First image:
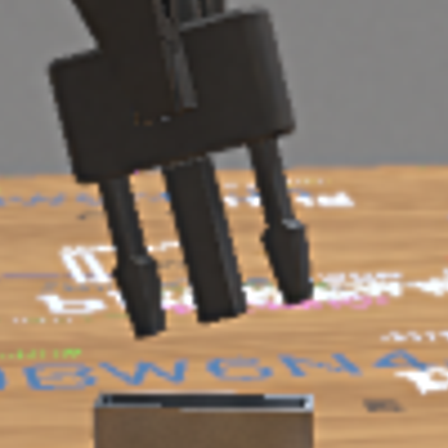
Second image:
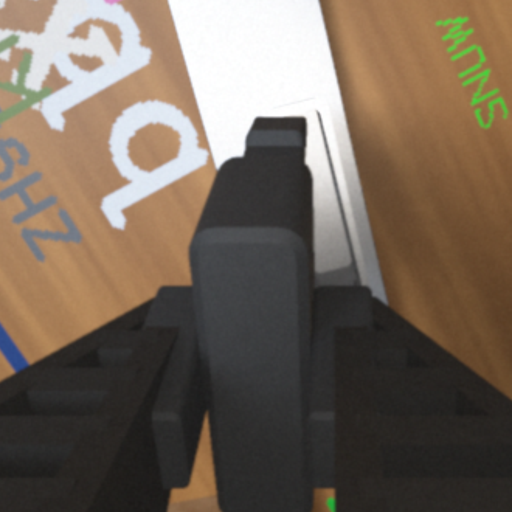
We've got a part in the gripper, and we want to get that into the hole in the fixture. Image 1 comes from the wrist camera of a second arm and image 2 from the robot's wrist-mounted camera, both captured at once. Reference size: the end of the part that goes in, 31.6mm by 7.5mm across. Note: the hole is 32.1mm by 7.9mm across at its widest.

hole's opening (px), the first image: (204, 400)
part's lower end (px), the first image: (224, 318)
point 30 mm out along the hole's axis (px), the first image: (203, 211)
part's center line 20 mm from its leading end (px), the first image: (194, 194)
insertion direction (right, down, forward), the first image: [0.00, 0.95, 0.30]
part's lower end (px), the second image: (284, 211)
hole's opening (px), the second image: (319, 210)
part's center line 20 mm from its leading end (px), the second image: (274, 275)
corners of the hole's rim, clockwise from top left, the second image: (270, 118), (319, 106), (364, 296), (319, 307)
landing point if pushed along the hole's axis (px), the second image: (284, 200)
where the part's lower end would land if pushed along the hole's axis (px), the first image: (224, 393)
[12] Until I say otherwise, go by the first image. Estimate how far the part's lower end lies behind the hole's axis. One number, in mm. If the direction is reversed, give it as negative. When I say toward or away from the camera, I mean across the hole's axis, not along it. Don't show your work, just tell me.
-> +4.9
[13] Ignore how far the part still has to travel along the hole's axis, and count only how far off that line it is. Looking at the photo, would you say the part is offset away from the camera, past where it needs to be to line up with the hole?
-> Yes
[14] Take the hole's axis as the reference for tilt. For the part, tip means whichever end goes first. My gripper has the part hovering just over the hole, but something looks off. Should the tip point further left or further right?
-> Further left.
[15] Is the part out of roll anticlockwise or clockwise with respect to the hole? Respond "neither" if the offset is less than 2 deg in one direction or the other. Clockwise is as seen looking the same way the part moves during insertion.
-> clockwise
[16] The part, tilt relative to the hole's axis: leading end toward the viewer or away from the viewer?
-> toward
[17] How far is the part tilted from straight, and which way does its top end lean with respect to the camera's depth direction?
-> 8 degrees, top end away from the camera
